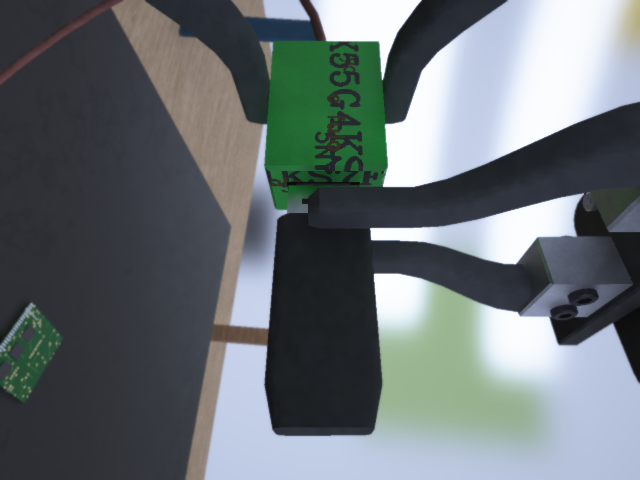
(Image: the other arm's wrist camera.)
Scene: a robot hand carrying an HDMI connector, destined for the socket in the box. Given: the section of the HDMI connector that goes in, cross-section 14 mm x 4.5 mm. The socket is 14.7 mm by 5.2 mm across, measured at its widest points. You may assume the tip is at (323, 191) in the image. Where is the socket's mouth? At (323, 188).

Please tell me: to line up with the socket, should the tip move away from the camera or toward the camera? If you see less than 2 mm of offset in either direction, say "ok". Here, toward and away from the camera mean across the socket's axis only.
ok
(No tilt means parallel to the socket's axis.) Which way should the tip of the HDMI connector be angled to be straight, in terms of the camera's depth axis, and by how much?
Toward the camera, 10°
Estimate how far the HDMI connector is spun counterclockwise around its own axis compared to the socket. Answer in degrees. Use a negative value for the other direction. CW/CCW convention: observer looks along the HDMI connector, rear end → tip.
0
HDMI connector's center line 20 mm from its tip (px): (323, 277)
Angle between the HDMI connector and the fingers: 90 degrees
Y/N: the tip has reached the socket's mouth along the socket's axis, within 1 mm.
Yes
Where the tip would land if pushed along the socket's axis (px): (323, 188)
